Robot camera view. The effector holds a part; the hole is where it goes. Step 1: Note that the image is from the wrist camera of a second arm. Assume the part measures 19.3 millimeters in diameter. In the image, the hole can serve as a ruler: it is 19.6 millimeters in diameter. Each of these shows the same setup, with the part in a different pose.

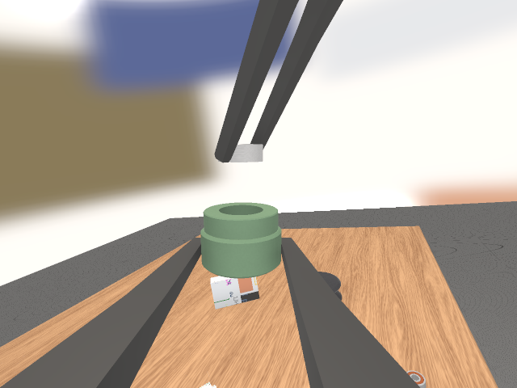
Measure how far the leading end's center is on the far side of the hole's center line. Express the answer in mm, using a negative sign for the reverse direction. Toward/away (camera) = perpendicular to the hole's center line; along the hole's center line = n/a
0.0

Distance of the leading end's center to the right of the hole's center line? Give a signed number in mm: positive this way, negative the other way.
0.0
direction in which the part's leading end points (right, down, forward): [0.00, 0.99, 0.17]

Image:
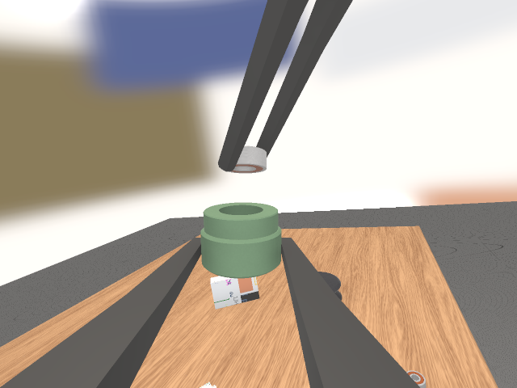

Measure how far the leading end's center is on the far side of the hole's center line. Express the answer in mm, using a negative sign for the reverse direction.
-3.3

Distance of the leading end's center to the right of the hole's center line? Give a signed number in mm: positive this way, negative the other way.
1.3
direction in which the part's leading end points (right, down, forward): [0.00, 0.99, -0.12]

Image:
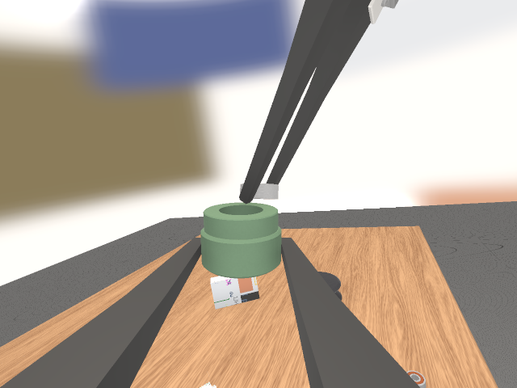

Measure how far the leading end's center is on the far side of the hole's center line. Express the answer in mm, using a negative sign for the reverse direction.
14.9

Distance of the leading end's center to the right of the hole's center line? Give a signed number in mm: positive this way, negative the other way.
8.4
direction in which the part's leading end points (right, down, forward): [-0.02, 1.00, -0.03]

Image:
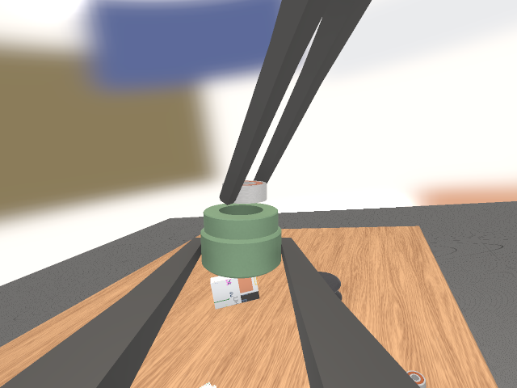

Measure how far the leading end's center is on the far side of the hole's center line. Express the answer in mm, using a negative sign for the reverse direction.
-1.6

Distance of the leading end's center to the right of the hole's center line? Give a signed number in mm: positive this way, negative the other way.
1.6
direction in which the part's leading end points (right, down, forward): [0.00, 0.99, 0.17]

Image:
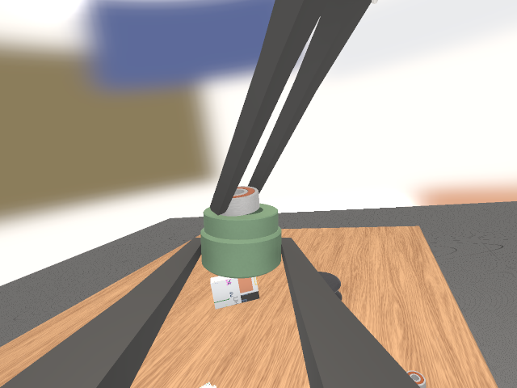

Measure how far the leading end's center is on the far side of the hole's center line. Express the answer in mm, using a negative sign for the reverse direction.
-3.0

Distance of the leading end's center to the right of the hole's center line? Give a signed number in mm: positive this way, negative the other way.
-1.6
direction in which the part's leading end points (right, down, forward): [0.07, 0.95, 0.29]

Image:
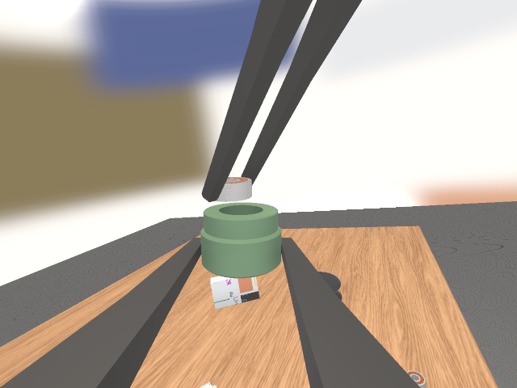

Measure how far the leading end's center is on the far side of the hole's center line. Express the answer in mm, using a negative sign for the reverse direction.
-1.6

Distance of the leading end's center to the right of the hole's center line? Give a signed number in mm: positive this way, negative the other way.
-4.9
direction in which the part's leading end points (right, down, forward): [0.02, 0.98, 0.21]

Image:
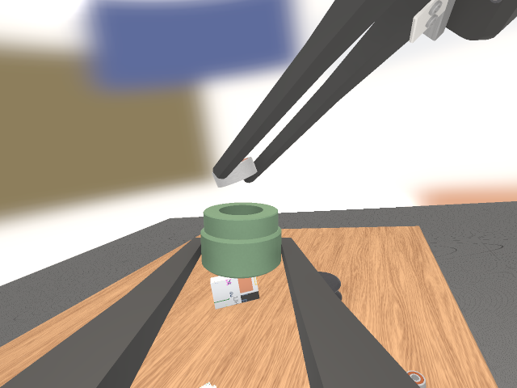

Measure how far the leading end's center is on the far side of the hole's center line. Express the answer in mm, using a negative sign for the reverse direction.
4.9

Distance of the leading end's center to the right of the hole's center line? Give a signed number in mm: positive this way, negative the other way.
-1.5
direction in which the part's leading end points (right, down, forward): [0.36, 0.91, 0.20]

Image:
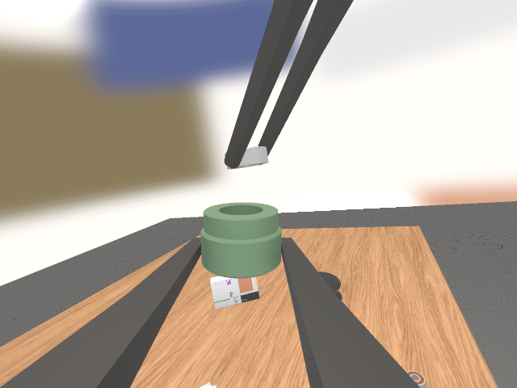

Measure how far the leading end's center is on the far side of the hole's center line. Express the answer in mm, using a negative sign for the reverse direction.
6.5

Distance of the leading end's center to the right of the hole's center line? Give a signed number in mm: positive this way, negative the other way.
3.2
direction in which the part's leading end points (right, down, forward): [0.16, 0.98, 0.06]
